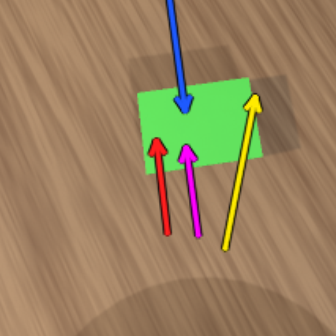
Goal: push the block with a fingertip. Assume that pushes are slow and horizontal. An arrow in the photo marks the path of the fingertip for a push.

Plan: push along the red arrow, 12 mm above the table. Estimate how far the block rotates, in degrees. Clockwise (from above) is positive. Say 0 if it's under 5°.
28
